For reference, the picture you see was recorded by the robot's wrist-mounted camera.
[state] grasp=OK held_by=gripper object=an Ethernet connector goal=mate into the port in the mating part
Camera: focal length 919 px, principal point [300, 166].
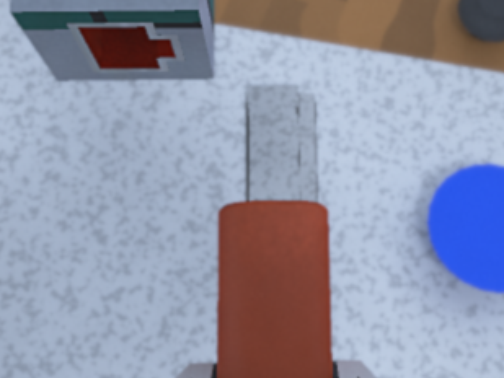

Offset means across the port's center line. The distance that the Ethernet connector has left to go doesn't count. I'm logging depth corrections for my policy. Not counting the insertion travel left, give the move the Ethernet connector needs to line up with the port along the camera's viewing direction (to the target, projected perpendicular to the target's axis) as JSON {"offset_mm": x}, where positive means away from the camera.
{"offset_mm": -15.2}

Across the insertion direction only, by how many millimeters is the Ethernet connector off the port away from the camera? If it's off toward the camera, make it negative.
+15.2 mm

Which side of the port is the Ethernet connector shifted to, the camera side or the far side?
The far side, 15.2 mm.

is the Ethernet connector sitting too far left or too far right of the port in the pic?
too far right

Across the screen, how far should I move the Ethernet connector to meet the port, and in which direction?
18.1 mm to the left
